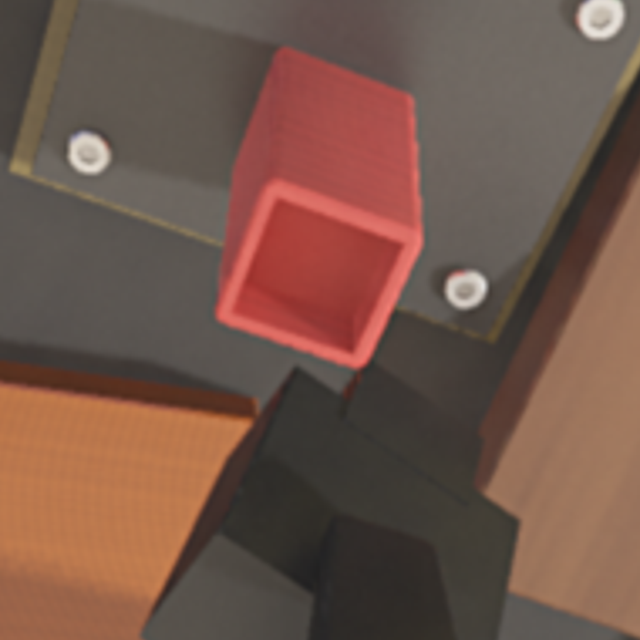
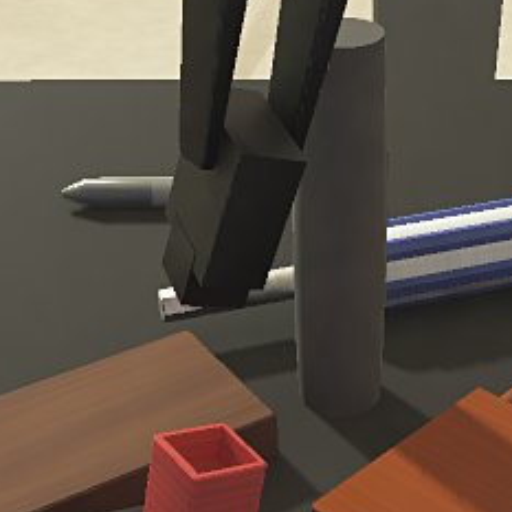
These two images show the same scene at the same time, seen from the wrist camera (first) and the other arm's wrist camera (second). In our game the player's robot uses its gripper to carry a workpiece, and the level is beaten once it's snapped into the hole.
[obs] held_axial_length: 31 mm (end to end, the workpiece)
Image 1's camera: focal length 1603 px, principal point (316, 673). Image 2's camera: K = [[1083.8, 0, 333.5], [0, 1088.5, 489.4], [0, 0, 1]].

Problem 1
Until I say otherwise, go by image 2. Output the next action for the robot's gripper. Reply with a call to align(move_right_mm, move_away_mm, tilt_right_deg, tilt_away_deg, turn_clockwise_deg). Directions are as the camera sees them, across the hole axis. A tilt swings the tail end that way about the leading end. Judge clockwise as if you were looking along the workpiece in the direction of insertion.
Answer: align(6.1, -2.4, -7, 9, -12)

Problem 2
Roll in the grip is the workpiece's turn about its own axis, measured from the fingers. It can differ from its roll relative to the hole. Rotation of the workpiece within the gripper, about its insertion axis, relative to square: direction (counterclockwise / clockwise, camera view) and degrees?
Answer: clockwise, 12°
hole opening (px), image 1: (316, 278)
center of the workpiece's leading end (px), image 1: (387, 443)
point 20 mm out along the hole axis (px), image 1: (312, 391)
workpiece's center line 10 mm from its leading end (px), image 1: (366, 508)
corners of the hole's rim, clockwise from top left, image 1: (275, 195), (405, 243), (354, 356), (230, 313)
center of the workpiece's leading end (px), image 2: (202, 287)
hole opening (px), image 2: (210, 449)
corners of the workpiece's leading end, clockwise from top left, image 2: (163, 266), (221, 270), (241, 308), (181, 305)
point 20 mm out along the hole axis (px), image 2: (227, 352)
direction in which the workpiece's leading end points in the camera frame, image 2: [-0.32, 0.70, 0.63]
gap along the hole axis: 30 mm
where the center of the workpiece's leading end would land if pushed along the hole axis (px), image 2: (179, 436)
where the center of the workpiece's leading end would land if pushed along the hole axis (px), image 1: (383, 266)
